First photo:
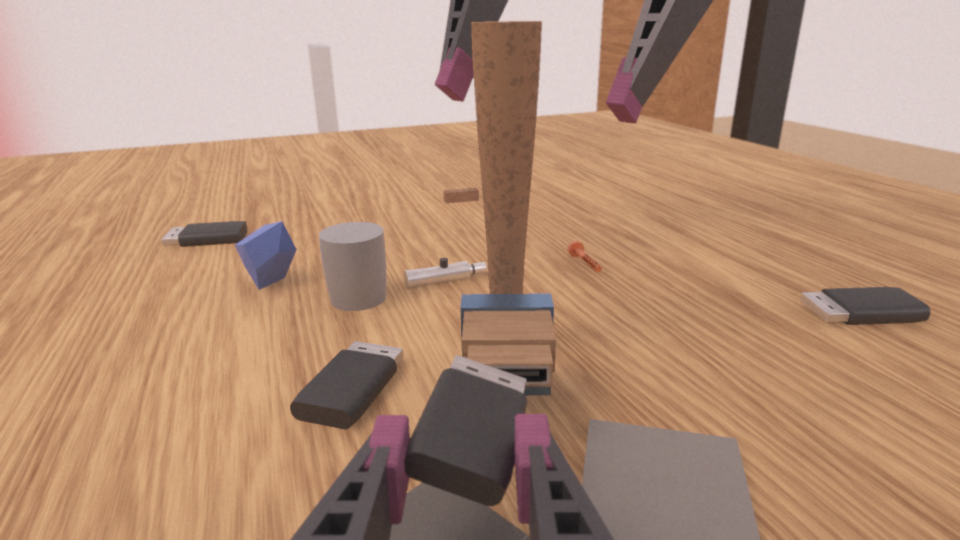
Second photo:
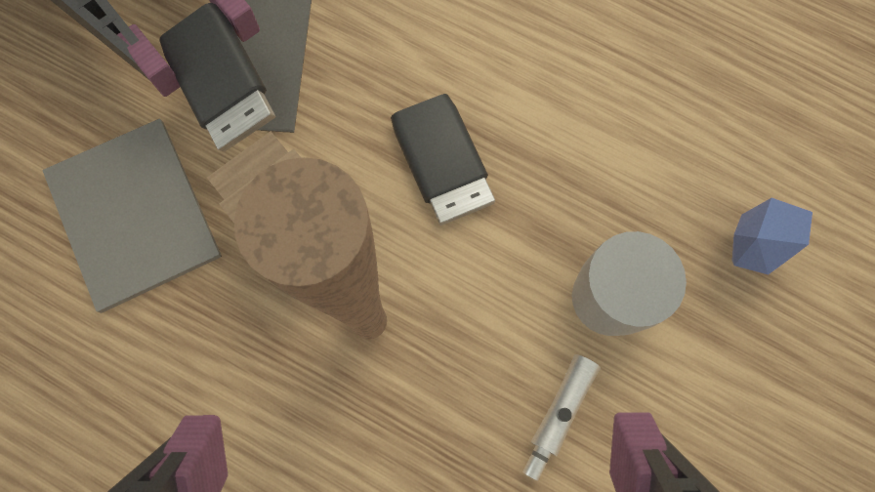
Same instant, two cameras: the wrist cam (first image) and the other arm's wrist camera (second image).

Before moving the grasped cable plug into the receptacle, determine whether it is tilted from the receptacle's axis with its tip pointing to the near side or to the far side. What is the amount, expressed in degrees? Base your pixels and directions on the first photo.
far side, 2°

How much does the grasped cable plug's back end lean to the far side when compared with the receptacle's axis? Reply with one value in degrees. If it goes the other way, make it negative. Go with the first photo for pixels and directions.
-2

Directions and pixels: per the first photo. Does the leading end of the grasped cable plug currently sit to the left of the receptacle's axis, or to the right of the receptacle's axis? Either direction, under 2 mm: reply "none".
left

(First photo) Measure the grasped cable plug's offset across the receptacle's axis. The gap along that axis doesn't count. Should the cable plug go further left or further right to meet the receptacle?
right

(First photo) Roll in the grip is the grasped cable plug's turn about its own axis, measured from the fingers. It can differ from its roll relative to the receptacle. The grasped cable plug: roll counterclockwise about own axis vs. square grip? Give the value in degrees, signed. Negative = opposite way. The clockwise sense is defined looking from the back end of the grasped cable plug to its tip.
-16

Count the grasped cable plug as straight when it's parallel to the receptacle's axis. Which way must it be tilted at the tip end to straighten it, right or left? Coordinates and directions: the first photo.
left

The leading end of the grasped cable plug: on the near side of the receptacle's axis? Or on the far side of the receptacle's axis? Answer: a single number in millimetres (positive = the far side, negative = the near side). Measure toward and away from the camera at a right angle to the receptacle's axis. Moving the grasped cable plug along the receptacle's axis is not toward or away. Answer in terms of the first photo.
-4.1

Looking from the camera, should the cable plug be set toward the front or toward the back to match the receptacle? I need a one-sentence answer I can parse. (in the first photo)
It should be set toward the back.

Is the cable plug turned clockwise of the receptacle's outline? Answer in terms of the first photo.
Yes.

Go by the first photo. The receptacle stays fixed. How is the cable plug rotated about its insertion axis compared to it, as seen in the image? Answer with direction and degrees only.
clockwise 16 degrees
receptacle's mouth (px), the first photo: [510, 375]
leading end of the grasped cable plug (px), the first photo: [489, 372]
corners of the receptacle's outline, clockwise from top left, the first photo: [472, 368], [547, 368], [546, 381], [473, 382]
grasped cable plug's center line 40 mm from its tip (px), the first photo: [459, 461]
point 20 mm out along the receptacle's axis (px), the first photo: [512, 415]
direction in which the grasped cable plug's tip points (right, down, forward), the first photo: [0.19, -0.37, 0.91]
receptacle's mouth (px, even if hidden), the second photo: [242, 158]
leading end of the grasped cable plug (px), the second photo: [247, 133]
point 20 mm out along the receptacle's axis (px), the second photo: [208, 116]
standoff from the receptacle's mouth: 4.4 mm
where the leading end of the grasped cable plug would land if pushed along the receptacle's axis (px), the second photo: [254, 142]
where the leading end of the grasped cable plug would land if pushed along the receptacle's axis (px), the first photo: [489, 364]
